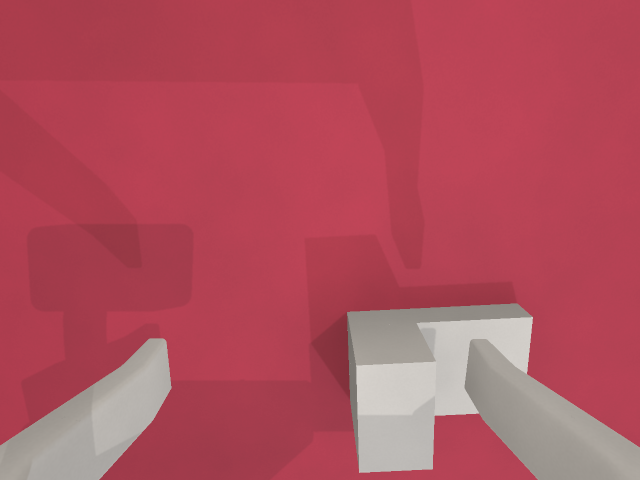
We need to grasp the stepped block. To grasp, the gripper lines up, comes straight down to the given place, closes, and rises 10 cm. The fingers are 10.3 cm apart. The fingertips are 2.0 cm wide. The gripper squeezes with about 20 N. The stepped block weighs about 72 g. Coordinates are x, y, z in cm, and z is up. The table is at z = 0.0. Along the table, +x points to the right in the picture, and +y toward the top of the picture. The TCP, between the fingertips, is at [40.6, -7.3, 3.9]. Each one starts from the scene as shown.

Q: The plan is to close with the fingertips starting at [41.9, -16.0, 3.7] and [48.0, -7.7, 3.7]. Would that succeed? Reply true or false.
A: false

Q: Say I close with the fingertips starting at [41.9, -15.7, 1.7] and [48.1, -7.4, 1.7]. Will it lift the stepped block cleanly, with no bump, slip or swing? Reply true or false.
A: false

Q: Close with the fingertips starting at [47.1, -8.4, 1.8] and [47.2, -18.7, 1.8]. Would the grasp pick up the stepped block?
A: No.

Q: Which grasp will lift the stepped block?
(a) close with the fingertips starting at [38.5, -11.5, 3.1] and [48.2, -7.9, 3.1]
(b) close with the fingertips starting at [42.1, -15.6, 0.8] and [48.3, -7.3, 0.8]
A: (a)

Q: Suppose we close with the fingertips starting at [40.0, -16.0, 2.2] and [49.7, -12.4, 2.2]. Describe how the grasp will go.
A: The fingers miss it, and close on air.

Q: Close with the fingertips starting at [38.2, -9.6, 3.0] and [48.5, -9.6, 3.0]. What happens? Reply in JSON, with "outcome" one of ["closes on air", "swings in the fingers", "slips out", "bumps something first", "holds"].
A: {"outcome": "holds"}
